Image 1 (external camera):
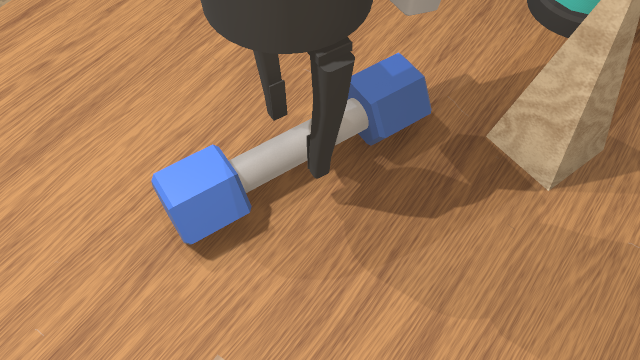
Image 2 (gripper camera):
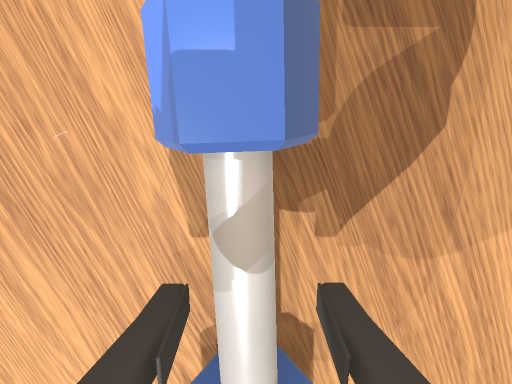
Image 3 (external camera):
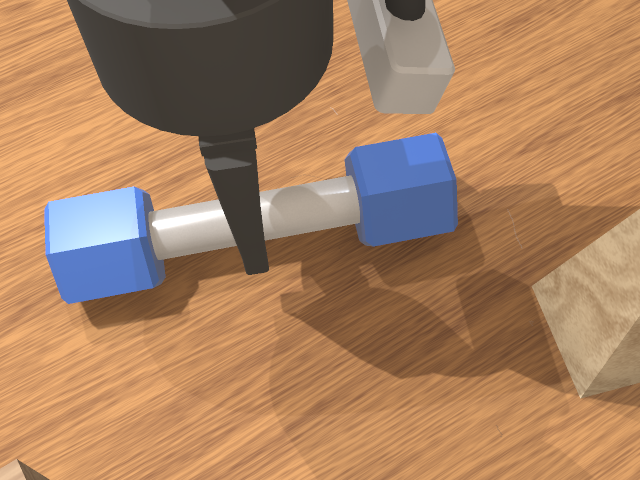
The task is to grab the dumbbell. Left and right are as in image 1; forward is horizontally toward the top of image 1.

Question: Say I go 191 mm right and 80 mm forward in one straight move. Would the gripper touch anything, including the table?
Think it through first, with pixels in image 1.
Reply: Path of the gripper's tip: [297, 140] to [559, 52]
Height above the table: 35 mm to 35 mm
After 48 mm, a finger hits the dumbbell at [344, 86].
Answer: Yes.
